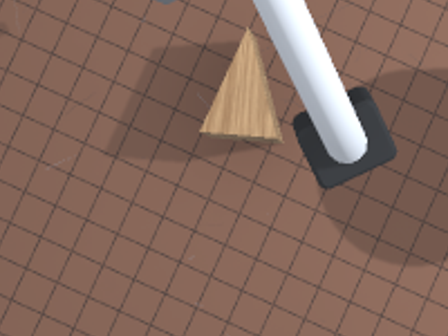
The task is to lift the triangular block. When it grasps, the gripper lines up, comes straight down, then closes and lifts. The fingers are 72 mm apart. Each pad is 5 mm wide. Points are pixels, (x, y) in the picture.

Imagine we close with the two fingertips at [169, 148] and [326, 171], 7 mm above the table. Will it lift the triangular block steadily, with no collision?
No.
